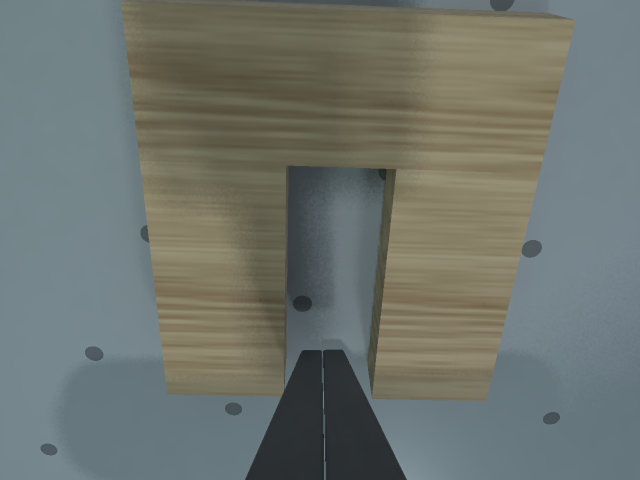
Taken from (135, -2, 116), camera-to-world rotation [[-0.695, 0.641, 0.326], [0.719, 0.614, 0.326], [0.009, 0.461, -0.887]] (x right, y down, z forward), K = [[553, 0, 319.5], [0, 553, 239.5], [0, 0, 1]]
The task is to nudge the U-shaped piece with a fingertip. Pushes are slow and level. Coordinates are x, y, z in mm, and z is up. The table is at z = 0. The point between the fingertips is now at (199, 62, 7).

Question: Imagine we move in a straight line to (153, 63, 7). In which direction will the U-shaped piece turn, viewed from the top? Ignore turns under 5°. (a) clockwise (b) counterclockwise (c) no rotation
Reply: b

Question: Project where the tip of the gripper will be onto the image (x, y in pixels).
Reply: (464, 246)

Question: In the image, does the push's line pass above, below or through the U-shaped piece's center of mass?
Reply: Below it

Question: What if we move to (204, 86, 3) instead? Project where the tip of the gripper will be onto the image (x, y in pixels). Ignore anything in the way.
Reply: (369, 409)

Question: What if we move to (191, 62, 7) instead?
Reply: (344, 341)

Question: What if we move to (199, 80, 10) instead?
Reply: (371, 405)

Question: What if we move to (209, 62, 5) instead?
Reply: (293, 379)
